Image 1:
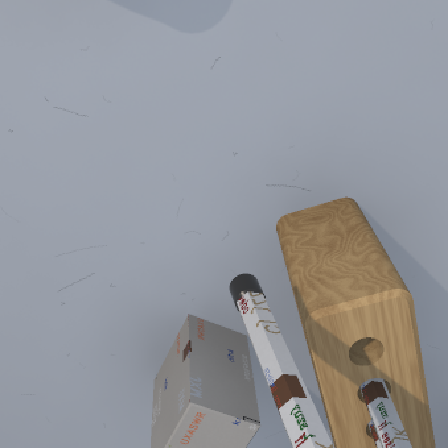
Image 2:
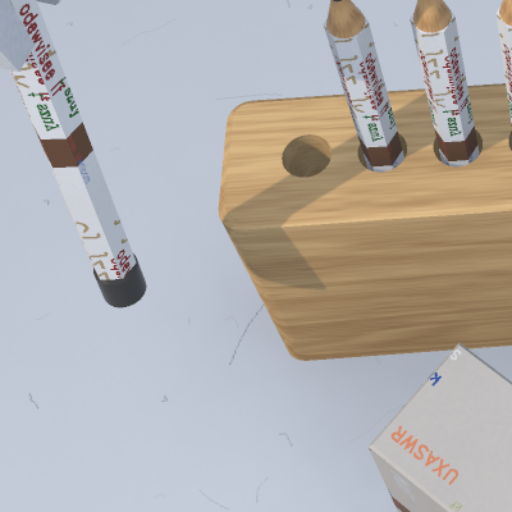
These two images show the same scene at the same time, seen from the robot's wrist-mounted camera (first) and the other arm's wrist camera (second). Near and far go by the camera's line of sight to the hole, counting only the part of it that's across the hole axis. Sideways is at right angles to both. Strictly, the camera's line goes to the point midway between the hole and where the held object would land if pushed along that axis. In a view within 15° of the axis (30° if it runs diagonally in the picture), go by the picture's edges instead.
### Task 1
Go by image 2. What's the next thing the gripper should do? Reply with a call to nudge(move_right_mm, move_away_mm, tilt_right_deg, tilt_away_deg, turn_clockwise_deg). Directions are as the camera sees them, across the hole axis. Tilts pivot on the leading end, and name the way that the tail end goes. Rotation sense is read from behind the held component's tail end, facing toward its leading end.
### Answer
nudge(40.1, 9.1, -6, -5, 0)
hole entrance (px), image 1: (366, 351)
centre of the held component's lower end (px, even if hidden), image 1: (243, 284)
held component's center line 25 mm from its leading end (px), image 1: (266, 339)
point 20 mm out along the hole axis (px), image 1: (385, 397)
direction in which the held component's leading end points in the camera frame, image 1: [-0.13, -0.56, 0.82]
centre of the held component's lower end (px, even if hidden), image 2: (125, 292)
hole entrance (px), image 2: (306, 155)
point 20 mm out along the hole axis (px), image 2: (285, 100)
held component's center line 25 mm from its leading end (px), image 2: (93, 212)
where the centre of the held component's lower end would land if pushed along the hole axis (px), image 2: (126, 293)
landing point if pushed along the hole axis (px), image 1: (242, 283)
